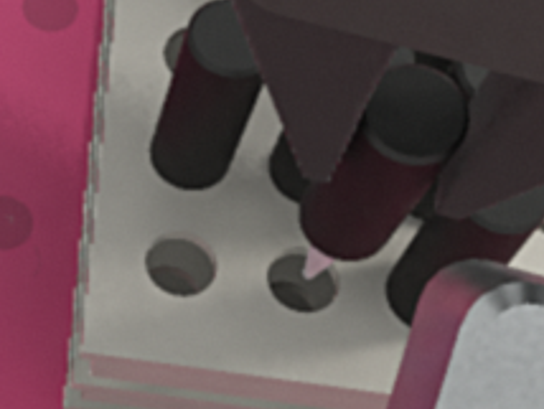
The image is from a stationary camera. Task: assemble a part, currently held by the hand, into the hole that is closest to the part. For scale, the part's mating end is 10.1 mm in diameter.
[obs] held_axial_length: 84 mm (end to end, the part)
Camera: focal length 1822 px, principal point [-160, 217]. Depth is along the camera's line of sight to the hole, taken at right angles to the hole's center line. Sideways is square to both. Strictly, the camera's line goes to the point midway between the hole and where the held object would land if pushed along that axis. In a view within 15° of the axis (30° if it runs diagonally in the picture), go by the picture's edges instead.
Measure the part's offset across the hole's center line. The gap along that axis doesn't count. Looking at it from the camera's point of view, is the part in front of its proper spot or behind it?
front

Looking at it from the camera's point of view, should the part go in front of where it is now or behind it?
behind

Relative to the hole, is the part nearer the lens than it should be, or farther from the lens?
Nearer

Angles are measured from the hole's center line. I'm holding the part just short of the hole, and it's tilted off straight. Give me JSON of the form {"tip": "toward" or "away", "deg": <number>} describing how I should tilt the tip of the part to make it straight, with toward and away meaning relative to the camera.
{"tip": "toward", "deg": 6}
